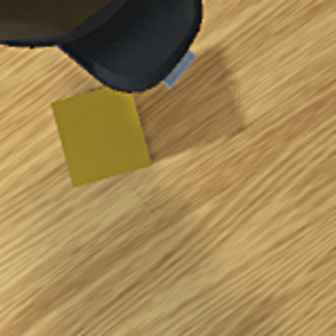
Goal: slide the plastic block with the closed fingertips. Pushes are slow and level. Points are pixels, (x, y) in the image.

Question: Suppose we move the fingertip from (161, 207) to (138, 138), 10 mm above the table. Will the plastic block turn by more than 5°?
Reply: Yes.
